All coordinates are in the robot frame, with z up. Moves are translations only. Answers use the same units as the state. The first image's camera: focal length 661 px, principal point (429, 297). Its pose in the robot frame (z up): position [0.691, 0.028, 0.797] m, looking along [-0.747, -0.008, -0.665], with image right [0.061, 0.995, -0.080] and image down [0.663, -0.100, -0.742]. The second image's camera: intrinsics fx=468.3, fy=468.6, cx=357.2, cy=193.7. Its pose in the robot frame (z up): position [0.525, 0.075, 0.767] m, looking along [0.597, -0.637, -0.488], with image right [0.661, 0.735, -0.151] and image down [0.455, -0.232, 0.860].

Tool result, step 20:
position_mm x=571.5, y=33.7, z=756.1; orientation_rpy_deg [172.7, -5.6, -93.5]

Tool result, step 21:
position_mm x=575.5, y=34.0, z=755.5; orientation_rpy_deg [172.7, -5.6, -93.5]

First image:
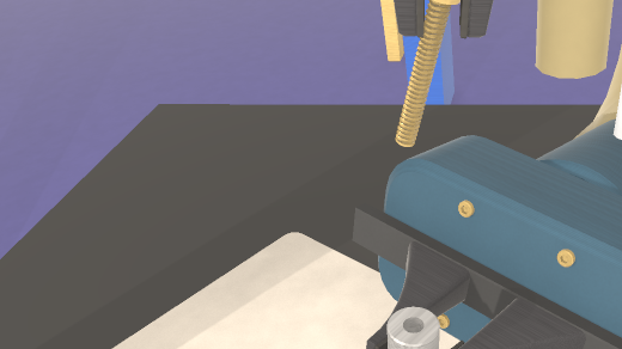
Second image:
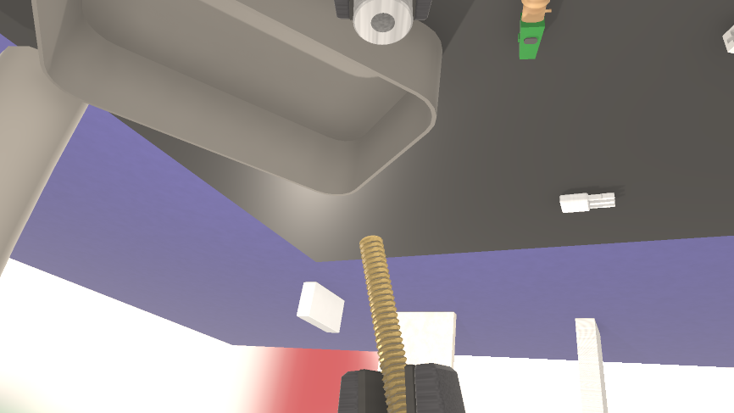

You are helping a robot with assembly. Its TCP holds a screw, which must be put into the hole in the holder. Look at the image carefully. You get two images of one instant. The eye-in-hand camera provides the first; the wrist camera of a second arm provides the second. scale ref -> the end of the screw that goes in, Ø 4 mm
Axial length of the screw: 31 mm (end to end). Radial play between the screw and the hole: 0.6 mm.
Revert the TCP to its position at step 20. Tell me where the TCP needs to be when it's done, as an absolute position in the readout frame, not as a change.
x=571.5, y=33.7, z=756.1
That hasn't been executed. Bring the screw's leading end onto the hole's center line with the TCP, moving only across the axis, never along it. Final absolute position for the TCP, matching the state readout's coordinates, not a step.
x=576.6, y=35.6, z=755.3
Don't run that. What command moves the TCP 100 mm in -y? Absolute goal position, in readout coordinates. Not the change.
x=575.5, y=-66.0, z=755.5
